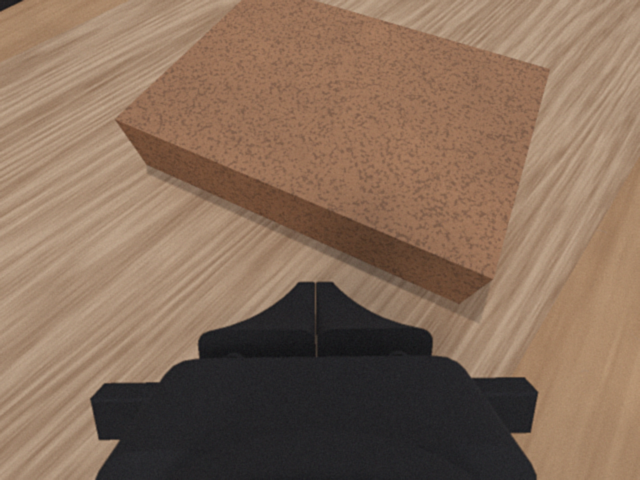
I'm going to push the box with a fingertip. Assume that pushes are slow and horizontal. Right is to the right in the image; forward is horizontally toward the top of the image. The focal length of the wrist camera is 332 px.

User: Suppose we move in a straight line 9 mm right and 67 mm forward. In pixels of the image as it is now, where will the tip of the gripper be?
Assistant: [334, 165]

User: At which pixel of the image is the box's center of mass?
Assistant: [342, 118]

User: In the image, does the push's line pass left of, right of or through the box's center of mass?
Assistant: Through it

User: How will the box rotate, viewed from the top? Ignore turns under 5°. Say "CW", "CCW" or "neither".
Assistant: neither
